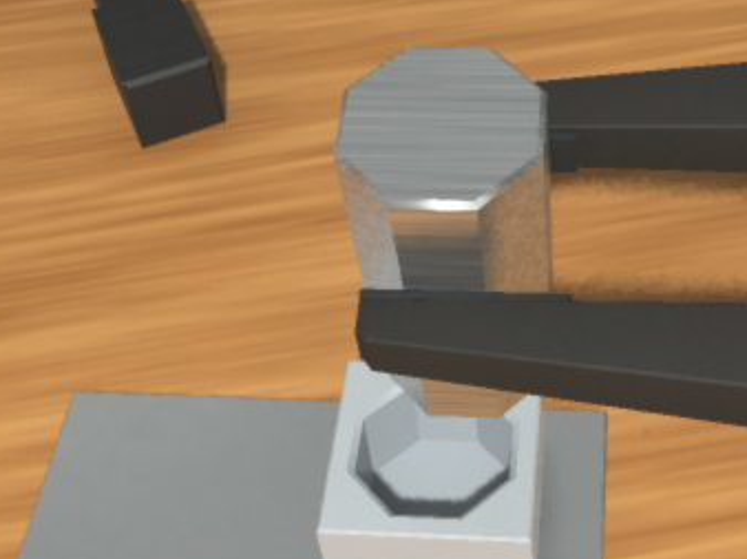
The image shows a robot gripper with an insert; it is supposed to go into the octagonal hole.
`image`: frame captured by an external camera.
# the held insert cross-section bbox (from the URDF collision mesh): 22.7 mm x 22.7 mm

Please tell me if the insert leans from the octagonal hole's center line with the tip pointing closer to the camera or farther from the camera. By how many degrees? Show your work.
If it were straight, the insert would be seen about 38° from end-on
It's seen about 30° from end-on
Its rear end leans 38 - 30 = 8° closer to the camera, so its tip points farther from the camera
Final answer: farther, 8°

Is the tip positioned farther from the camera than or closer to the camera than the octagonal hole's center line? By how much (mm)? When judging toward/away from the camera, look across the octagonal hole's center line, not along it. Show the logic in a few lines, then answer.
Tip at (470, 344), octagonal hole at (434, 444)
Gap along the axis ≈ 24.5 mm
Pushed straight in, it lands at (479, 446)
Its miss has a component of 6.2 px closer to the camera
Scale that way ≈ 5.6 px/mm
Offset = 6.2 / 5.6 = 1.1 mm
Final answer: closer, 1.1 mm

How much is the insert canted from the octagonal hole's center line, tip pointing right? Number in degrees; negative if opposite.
1
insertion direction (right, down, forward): [0.04, 0.68, 0.73]
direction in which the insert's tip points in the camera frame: [0.05, 0.58, 0.81]
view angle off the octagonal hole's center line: 34°
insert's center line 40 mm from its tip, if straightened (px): (451, 132)
